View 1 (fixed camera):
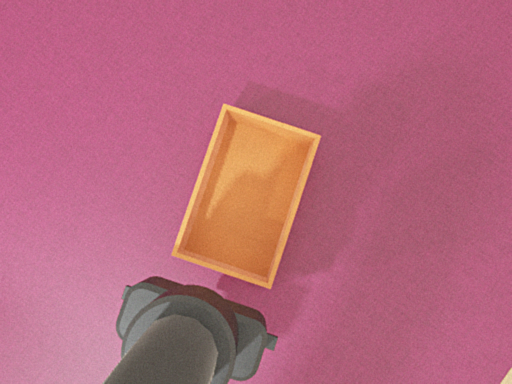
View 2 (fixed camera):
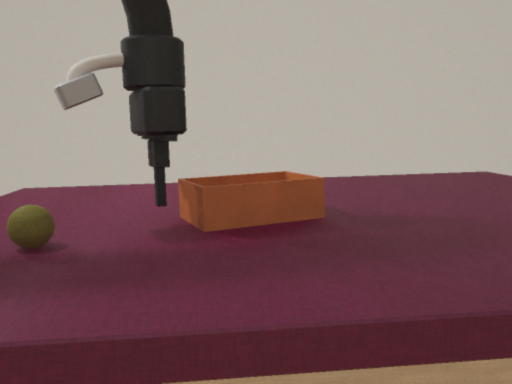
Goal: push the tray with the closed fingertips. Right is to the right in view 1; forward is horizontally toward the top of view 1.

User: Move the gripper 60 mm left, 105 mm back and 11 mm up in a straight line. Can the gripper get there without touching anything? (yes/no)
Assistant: yes
